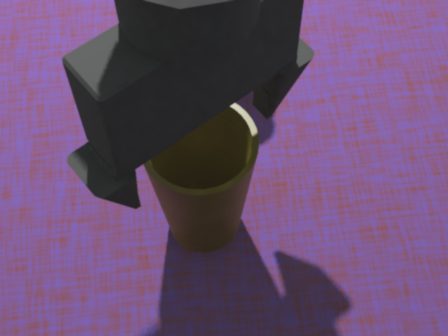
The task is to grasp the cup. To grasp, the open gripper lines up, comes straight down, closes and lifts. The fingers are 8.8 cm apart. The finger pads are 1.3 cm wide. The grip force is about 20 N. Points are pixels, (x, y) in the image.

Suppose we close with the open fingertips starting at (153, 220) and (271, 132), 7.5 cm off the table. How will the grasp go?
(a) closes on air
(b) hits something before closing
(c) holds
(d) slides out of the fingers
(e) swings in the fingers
c
